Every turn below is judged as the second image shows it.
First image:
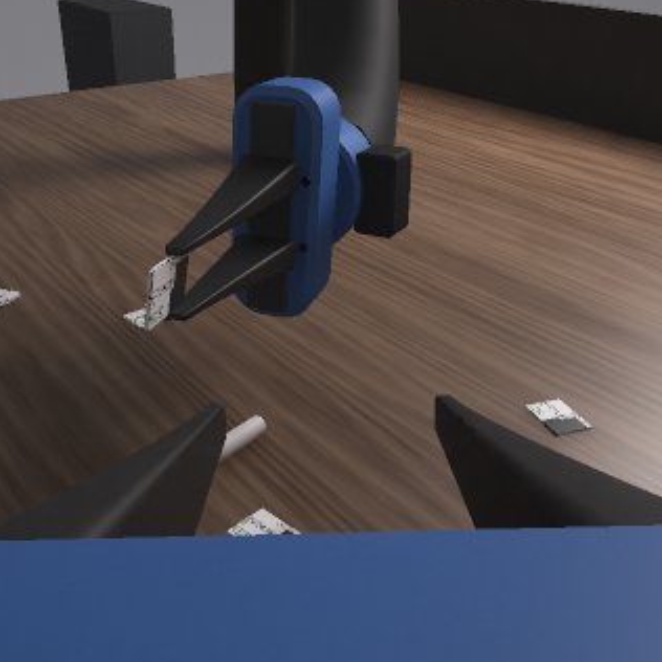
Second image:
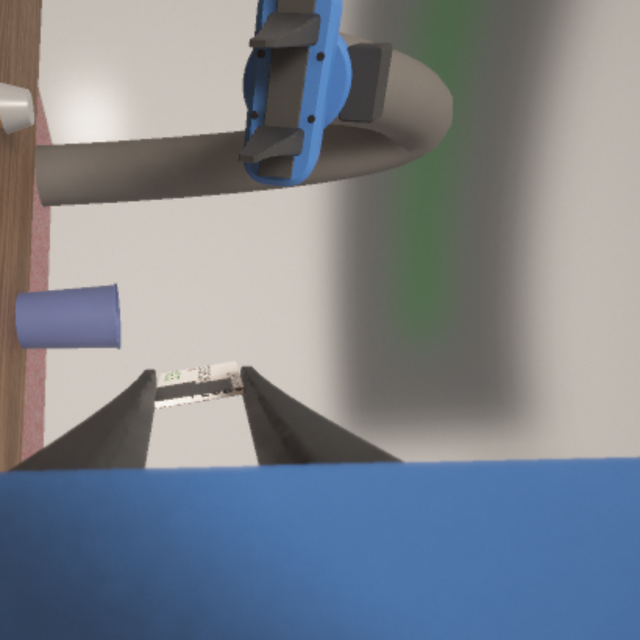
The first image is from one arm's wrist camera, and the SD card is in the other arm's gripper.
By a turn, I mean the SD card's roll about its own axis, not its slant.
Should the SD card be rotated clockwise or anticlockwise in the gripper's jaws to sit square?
clockwise

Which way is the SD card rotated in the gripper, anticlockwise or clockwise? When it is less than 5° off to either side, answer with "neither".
anticlockwise
